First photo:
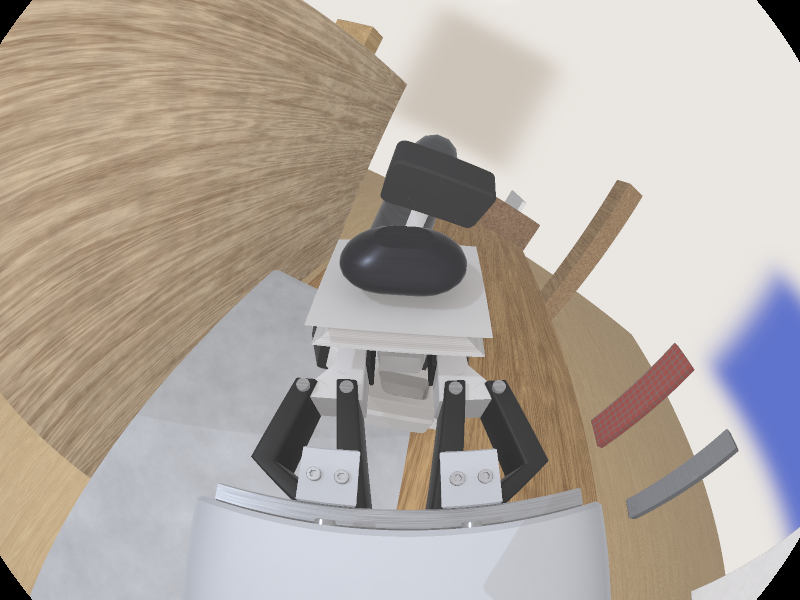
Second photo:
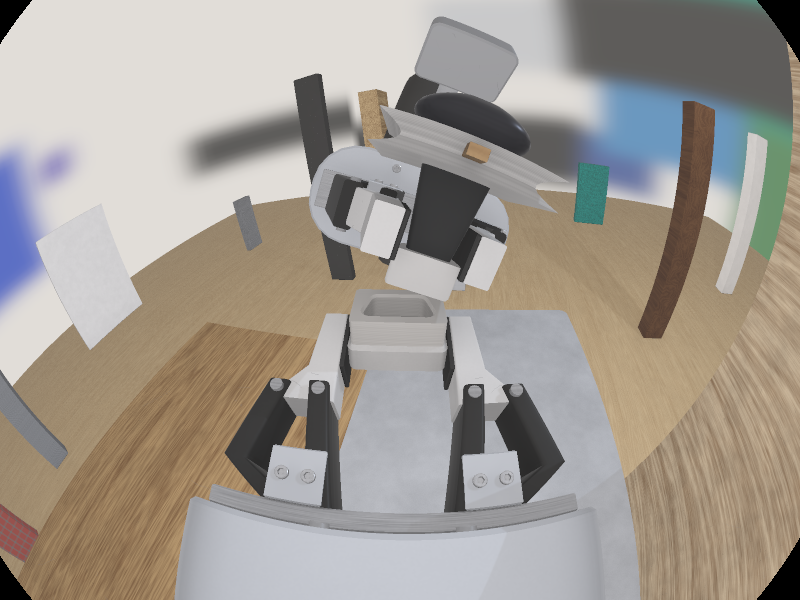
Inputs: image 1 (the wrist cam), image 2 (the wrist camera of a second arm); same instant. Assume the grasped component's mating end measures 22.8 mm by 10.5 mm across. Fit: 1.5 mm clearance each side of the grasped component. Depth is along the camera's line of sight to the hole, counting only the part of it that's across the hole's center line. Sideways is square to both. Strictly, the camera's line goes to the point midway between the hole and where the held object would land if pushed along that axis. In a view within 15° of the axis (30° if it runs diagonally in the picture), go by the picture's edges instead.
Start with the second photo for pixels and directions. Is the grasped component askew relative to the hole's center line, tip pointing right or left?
Left
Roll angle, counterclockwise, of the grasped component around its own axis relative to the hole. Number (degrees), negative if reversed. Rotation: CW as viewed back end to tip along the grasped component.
-2
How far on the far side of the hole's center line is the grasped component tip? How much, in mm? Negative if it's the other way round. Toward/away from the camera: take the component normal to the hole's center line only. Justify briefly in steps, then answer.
The second photo: tip at (415, 287), hole at (398, 304)
The first photo: tip at (400, 362), hole at (406, 384)
Let g be the gap along the axis, d the offset away from the second photo's camera, and s the offset to the right in the second photo
s ≈ 6.0 mm
In the second photo it looks 6.2 mm out along the axis: 0.84 g + 0.55 d - 0.02 s = 6.2
In the first photo it looks 7.2 mm out along the axis: 0.66 g - 0.7 d - 0.27 s = 7.2
Solving: g = 9.8 mm, d = -3.4 mm
Answer: -3.4
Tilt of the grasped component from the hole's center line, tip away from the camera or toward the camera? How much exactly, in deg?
10° toward
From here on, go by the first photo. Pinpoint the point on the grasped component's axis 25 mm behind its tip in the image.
(401, 328)
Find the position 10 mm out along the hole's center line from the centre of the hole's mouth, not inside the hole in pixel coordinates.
(413, 371)
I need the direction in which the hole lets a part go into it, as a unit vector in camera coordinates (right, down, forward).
[-0.29, 0.77, 0.57]
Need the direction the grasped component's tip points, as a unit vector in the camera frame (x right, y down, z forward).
[0.00, 0.70, 0.71]
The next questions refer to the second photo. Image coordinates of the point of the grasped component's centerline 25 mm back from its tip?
(440, 219)
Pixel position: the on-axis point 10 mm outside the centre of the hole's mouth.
(399, 281)
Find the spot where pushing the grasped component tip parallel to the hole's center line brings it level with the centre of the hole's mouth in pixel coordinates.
(414, 310)
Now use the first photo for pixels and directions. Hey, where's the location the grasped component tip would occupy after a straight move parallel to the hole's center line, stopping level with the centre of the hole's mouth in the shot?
(394, 375)
